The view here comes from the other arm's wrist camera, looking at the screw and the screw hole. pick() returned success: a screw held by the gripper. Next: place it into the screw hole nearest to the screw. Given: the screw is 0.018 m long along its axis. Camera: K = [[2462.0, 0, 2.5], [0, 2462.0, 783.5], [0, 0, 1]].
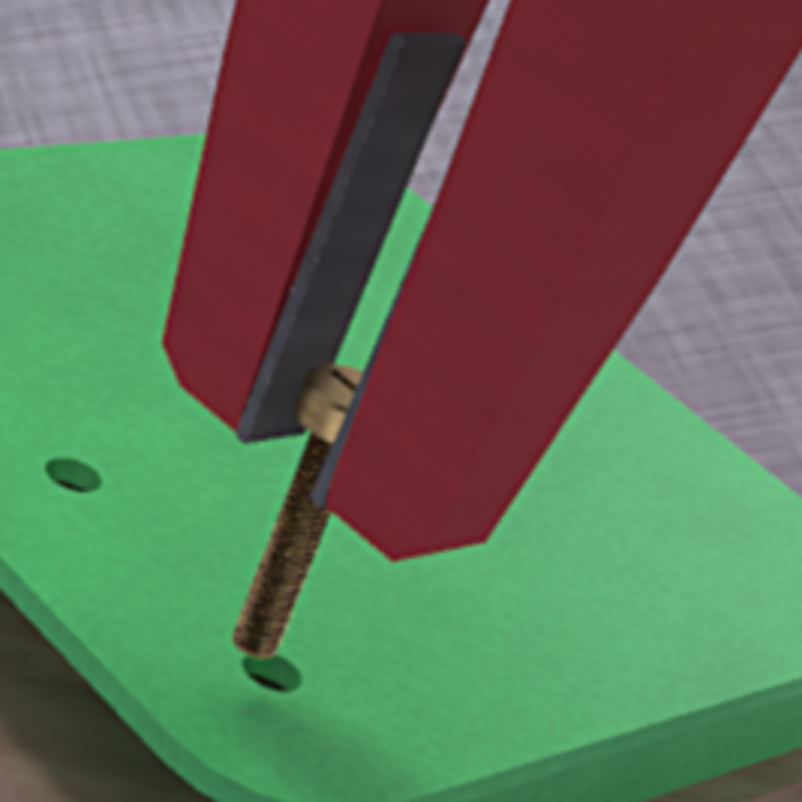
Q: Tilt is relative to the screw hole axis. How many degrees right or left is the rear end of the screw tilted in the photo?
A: 2° left.
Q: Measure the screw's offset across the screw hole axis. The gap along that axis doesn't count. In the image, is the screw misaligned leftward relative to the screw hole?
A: Yes
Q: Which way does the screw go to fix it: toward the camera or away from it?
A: Away from the camera, 3 mm.
